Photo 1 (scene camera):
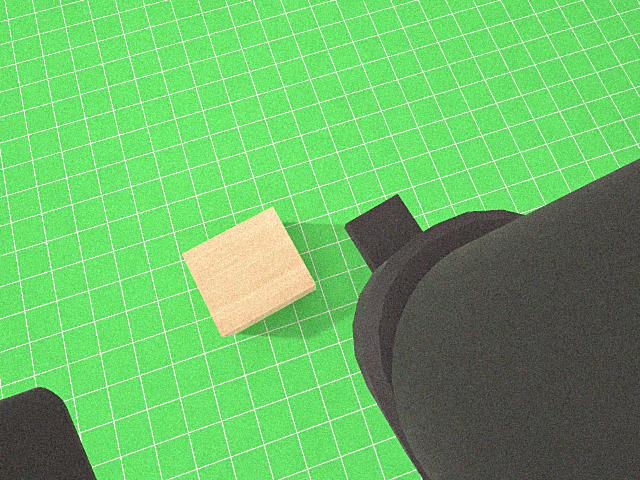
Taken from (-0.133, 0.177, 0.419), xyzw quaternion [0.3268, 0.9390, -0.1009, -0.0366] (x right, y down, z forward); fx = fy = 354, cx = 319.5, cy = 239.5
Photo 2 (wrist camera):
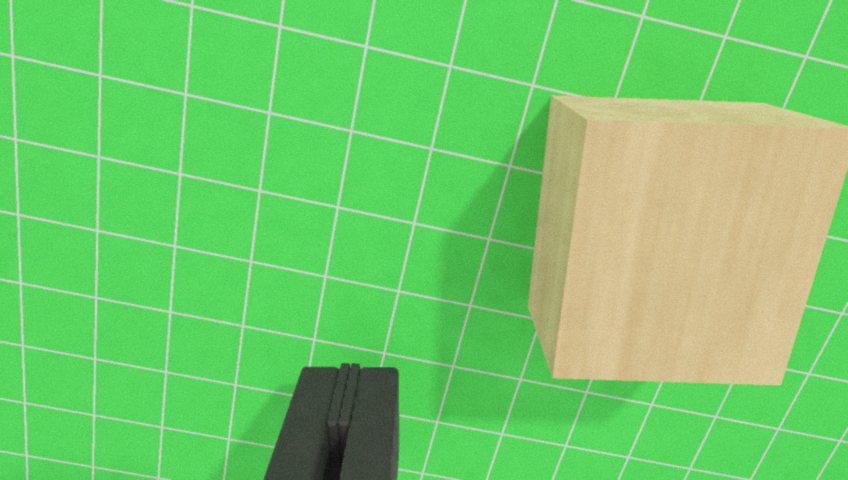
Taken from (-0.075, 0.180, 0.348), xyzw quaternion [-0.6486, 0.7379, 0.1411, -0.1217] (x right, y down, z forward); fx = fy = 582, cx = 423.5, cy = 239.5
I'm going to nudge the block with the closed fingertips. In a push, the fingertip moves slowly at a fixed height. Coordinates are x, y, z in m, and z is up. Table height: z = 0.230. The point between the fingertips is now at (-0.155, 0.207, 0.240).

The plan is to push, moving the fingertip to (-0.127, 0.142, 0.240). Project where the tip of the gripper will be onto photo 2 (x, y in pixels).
(642, 255)

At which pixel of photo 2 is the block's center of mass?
(661, 235)

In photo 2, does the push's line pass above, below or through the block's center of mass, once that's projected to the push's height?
Below it

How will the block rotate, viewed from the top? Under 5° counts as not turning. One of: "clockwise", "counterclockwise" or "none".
counterclockwise

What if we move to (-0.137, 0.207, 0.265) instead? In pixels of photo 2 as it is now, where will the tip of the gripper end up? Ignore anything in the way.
(317, 408)

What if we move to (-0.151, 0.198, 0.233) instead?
(393, 368)

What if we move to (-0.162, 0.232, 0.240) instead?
(252, 438)

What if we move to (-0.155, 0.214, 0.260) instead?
(304, 474)

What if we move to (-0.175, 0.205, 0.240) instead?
(376, 472)
